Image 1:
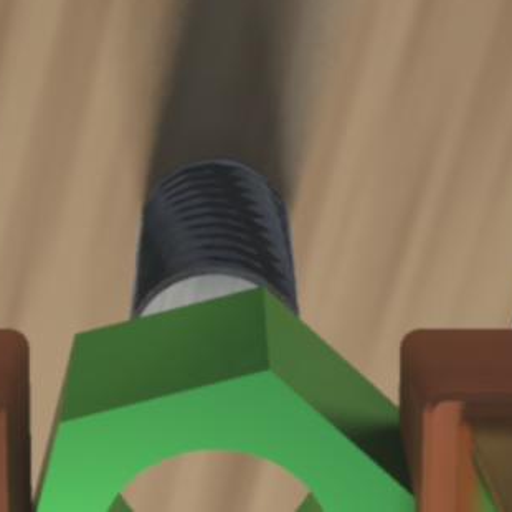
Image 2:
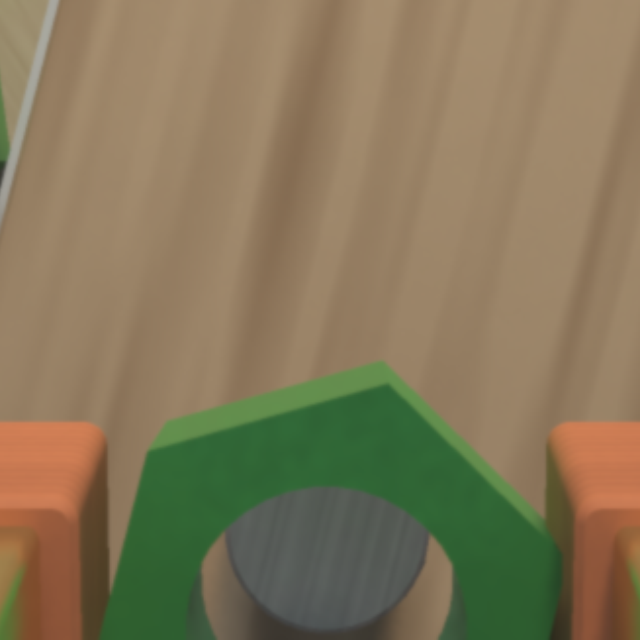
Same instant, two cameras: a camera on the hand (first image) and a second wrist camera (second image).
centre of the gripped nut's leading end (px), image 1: (214, 451)
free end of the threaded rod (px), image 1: (214, 350)
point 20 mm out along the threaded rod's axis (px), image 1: (214, 472)
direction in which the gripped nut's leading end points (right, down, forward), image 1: [0.00, -0.30, 0.95]
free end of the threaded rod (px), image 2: (327, 531)
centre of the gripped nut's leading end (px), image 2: (327, 578)
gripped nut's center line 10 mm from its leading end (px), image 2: (326, 614)
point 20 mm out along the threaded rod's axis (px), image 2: (327, 590)
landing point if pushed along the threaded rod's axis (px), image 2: (327, 529)
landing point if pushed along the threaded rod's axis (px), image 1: (214, 351)
